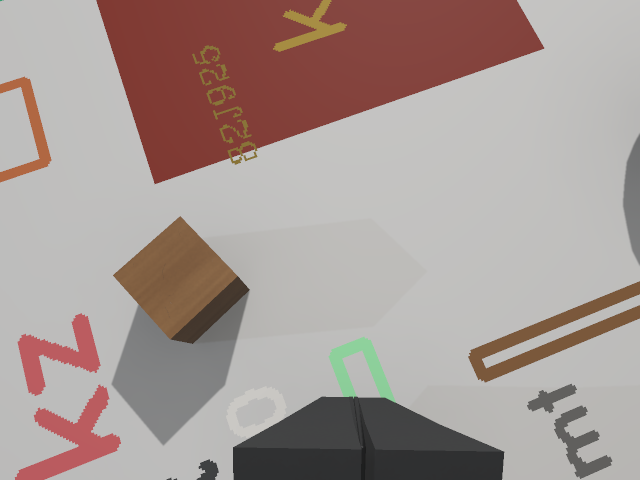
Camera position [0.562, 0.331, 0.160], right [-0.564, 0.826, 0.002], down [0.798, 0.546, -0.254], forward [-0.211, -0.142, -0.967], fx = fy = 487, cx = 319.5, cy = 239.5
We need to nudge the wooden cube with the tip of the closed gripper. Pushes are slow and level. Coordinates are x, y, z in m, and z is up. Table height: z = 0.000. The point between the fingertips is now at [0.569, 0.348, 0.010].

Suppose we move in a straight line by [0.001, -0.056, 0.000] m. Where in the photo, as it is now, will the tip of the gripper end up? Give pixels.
[197, 317]

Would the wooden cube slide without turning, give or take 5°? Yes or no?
No

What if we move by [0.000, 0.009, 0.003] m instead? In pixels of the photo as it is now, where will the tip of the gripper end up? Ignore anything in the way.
[380, 444]

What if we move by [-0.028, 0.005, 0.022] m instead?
[434, 348]
